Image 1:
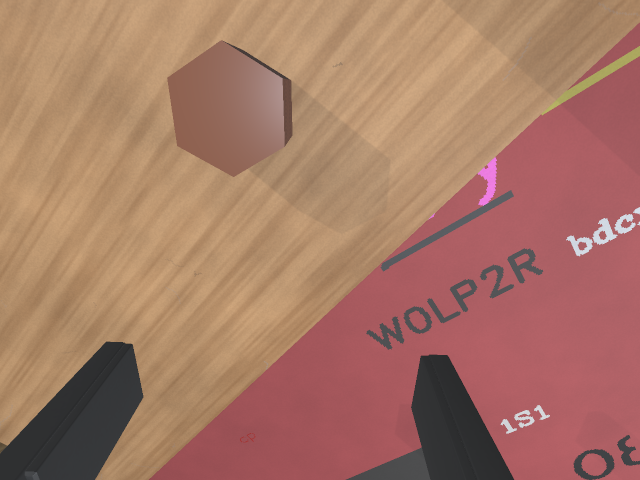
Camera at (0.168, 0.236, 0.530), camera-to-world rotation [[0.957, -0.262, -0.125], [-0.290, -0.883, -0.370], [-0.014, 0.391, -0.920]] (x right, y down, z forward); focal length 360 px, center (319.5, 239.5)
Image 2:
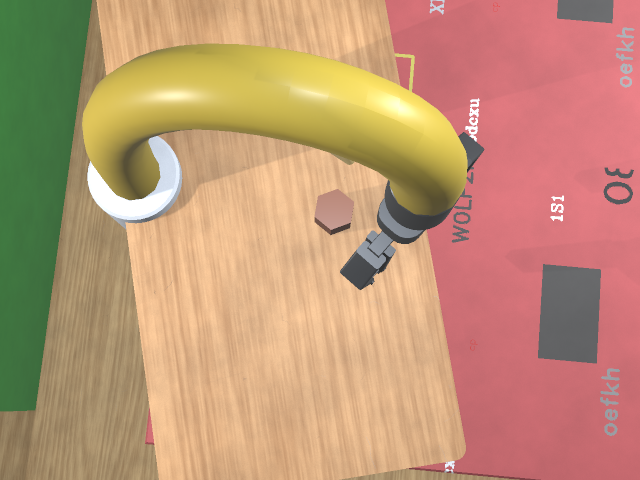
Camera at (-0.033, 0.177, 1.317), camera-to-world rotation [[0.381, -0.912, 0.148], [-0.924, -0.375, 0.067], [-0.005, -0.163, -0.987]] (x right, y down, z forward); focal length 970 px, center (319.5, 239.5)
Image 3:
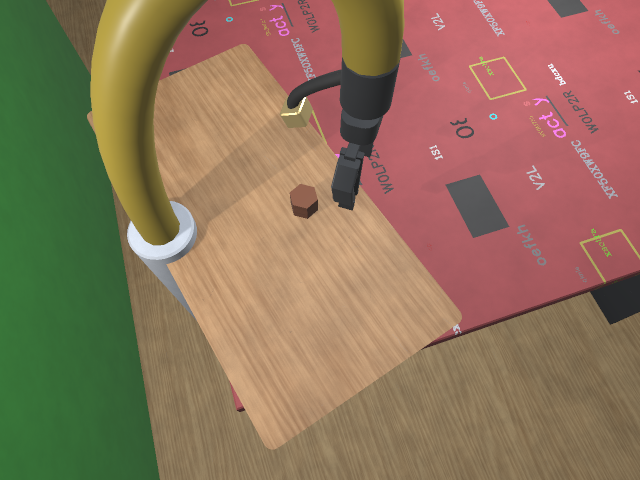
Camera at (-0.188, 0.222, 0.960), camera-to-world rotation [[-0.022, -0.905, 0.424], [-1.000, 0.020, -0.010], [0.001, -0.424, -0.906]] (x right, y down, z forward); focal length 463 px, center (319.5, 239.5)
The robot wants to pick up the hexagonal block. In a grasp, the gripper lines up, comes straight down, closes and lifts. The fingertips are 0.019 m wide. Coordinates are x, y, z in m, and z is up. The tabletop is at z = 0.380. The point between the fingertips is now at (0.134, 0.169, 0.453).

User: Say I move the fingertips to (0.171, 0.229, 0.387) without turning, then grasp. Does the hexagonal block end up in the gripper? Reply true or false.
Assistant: false

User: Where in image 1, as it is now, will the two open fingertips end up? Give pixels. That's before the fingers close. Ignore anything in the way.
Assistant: (237, 98) and (442, 106)

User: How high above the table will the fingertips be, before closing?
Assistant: 0.007 m
